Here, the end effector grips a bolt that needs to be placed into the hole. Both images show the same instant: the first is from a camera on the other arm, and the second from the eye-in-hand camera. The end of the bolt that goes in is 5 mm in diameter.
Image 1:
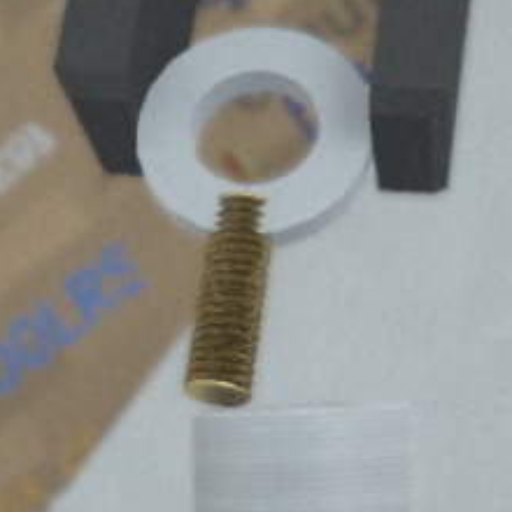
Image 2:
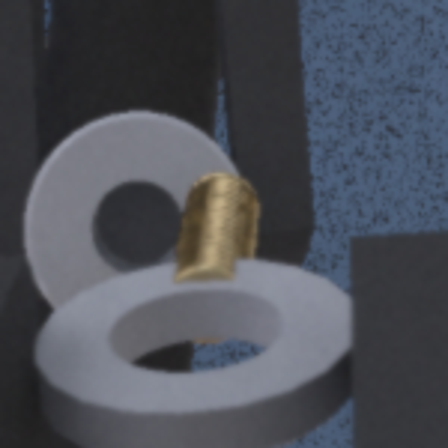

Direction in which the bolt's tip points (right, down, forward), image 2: [0.07, -0.15, 0.99]
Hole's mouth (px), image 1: [301, 406]
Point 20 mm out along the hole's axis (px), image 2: [132, 248]
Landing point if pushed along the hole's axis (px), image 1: [216, 409]
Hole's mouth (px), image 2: [137, 227]
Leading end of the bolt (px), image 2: [222, 205]

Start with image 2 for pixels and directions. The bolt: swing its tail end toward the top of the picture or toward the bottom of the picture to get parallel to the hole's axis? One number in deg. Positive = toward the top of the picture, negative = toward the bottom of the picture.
20

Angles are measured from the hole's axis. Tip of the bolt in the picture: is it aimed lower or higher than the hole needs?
higher
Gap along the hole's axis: 1 mm
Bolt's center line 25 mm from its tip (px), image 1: [265, 83]
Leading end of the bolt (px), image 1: [216, 396]

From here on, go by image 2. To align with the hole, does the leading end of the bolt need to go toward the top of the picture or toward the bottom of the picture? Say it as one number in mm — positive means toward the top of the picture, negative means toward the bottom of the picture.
-1
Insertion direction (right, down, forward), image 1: [0.04, 0.99, -0.12]
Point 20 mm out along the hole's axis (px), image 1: [289, 117]
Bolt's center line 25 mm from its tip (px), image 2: [191, 398]

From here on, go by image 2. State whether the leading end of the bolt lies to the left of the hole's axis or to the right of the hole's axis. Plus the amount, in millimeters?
Right, 6 mm

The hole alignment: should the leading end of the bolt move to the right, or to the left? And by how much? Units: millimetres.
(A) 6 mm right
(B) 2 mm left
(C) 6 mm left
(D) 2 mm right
C
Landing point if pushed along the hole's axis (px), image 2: [221, 205]

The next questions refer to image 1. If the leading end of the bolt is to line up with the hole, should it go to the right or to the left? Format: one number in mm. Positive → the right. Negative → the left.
6

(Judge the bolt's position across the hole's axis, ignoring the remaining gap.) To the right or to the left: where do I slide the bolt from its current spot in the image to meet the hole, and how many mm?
To the right, 6 mm

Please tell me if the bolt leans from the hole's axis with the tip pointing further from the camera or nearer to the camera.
Nearer

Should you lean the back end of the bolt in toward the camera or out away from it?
toward

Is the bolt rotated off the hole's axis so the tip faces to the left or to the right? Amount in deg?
Left, 10°

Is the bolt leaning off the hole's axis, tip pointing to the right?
No
